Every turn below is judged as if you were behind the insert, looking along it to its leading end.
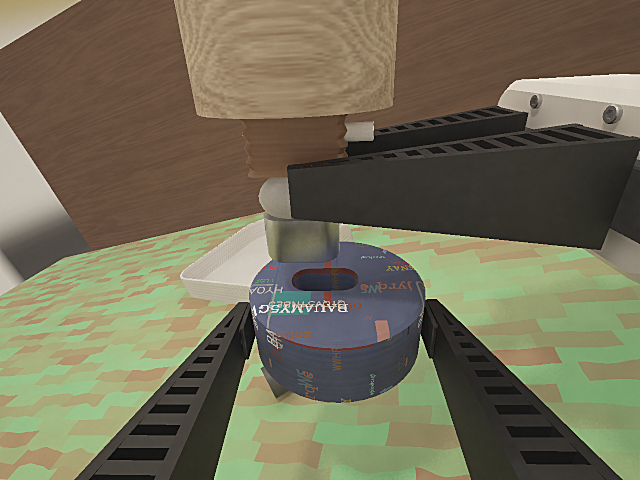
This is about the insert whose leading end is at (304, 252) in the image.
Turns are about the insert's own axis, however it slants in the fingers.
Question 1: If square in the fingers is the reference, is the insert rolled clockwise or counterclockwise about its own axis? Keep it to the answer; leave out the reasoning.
clockwise
